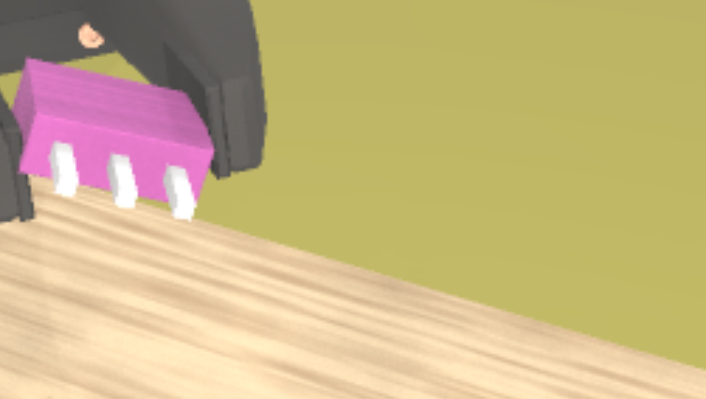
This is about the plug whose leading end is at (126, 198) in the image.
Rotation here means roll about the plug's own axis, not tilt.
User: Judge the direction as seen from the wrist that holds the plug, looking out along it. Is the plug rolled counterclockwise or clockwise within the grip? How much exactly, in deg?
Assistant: counterclockwise, 22.5 degrees
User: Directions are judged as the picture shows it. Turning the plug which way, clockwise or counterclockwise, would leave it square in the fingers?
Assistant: counterclockwise
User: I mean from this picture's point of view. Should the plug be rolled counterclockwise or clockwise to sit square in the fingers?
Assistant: counterclockwise
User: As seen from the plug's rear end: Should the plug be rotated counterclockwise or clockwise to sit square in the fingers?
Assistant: clockwise
